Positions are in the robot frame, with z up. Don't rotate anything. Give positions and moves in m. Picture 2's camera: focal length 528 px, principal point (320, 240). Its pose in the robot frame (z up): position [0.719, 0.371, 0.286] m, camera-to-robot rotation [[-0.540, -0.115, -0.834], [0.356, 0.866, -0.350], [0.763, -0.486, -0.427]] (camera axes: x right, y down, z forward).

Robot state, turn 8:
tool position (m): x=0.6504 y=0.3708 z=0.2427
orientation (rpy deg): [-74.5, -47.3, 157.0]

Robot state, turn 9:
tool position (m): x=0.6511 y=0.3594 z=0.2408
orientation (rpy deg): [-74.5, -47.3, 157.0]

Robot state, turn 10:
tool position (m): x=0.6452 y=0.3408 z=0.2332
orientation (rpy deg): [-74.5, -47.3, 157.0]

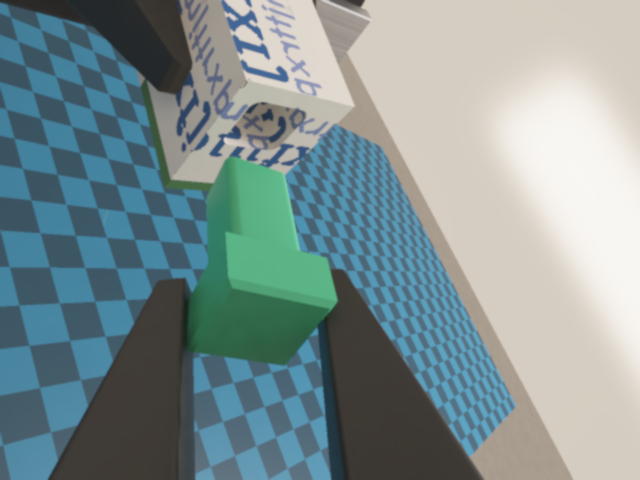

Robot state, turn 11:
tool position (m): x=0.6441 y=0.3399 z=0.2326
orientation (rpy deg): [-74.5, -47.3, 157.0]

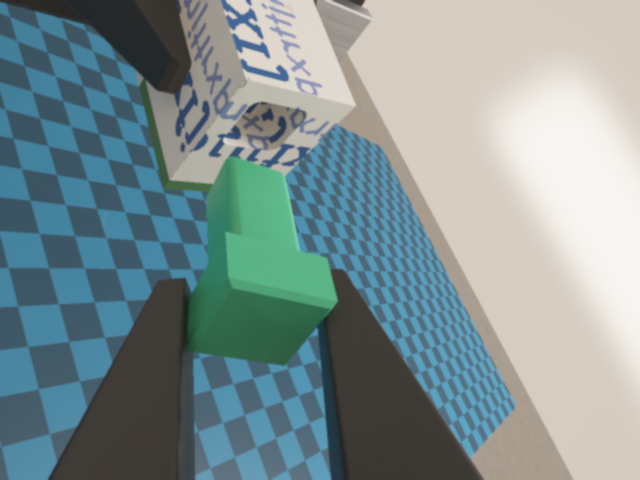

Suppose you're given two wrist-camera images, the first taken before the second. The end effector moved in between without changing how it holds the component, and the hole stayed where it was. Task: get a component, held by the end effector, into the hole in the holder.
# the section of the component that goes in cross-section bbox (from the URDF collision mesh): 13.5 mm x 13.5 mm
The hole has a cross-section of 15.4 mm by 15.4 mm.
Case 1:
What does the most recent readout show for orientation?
[-74.5, -47.3, 157.0]
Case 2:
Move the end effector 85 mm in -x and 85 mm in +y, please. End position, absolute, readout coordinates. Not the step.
x=0.5591 y=0.4249 z=0.2326
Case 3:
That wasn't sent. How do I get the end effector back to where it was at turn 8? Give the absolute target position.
x=0.6504 y=0.3708 z=0.2427
